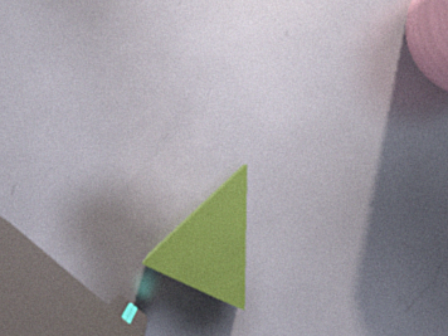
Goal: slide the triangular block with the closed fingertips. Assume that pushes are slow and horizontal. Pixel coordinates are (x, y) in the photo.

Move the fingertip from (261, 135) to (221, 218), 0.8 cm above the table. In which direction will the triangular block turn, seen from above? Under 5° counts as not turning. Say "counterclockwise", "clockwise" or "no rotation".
no rotation
